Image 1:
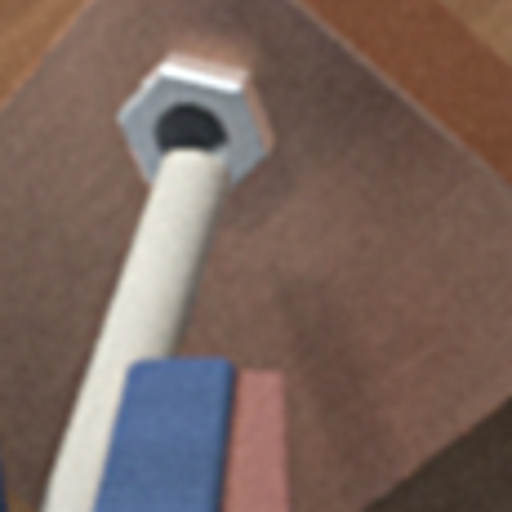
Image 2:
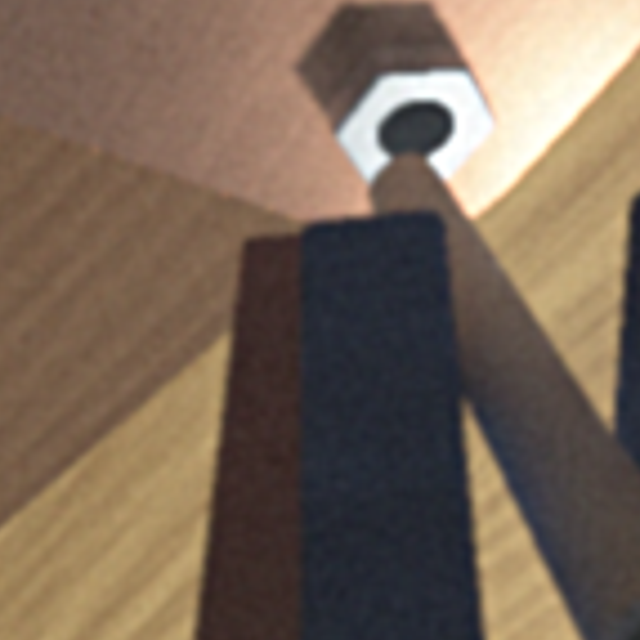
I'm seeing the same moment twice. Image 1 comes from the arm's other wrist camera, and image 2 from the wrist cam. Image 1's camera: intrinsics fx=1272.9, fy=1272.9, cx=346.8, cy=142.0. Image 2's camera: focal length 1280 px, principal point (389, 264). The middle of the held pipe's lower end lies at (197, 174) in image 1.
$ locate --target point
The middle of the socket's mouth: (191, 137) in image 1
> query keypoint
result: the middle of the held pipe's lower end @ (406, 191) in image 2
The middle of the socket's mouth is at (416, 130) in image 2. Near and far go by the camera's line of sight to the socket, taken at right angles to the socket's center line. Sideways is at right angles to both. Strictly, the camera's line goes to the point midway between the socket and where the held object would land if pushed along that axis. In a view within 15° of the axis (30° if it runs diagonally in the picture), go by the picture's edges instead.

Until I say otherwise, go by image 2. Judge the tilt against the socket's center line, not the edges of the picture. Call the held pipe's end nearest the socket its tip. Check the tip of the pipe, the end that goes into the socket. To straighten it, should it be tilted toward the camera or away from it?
Toward the camera
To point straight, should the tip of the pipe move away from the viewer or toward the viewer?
toward
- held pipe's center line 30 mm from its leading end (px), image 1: (102, 463)
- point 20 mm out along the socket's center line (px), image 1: (128, 240)
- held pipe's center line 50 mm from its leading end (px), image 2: (598, 528)
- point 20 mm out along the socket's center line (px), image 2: (472, 291)
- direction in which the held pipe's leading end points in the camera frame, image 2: [-0.19, -0.40, 0.89]
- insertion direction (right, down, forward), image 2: [-0.21, -0.72, 0.66]
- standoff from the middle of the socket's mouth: 7.3 mm
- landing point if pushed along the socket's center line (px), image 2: (388, 136)
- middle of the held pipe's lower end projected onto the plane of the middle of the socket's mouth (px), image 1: (216, 139)
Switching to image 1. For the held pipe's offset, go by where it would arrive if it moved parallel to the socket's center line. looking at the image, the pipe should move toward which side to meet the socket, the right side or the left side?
the left side
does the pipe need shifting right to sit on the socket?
no
